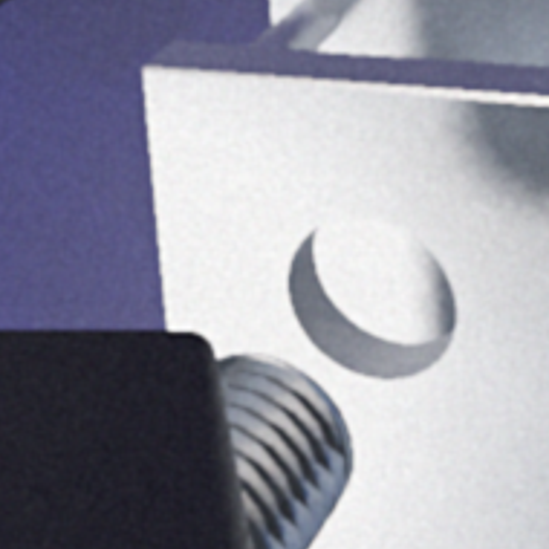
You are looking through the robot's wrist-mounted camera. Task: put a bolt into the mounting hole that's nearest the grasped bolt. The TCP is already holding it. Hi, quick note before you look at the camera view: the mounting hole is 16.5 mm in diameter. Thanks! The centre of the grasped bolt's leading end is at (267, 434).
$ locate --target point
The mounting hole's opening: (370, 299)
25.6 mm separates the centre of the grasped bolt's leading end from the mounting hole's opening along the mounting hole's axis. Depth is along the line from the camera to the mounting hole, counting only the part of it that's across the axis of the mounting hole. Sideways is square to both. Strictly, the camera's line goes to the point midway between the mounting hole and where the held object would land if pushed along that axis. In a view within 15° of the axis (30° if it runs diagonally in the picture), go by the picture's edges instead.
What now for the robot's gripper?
It's lined up and straight, so push it straight in.
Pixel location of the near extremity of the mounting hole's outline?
(416, 237)
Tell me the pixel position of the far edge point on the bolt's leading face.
(226, 490)
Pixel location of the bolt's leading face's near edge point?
(310, 376)
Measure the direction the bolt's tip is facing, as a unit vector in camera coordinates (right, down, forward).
[0.46, -0.27, 0.85]
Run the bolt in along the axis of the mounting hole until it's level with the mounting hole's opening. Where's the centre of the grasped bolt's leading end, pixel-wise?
(369, 299)
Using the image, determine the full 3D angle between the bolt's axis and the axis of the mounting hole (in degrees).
0°
